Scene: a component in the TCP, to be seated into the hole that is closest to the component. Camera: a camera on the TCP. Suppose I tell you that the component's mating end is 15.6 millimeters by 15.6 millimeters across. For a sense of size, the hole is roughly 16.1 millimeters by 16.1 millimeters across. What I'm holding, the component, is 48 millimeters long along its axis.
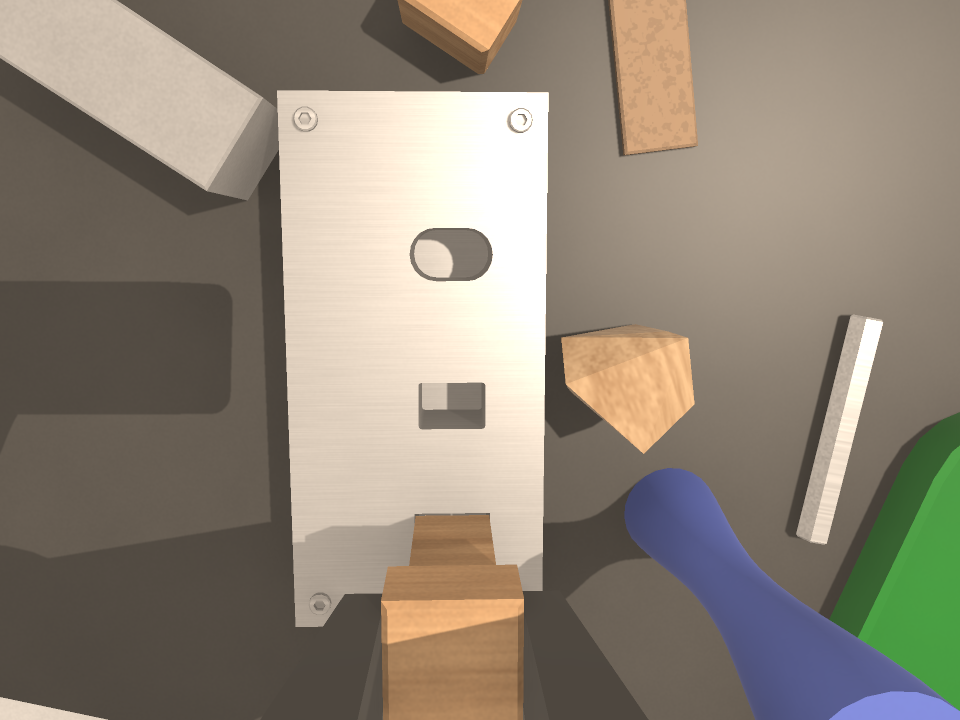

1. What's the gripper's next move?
It's lined up and straight, so slide it straight in.
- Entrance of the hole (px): (452, 549)
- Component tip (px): (452, 550)
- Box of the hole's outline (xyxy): [414, 512, 490, 585]
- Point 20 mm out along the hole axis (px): (452, 589)
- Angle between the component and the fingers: 0°
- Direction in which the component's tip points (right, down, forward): [-0.04, -0.14, 0.99]
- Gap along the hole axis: 0.0 cm
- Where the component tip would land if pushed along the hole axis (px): (452, 550)
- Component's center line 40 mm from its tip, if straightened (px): (453, 643)
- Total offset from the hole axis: 0.0 cm
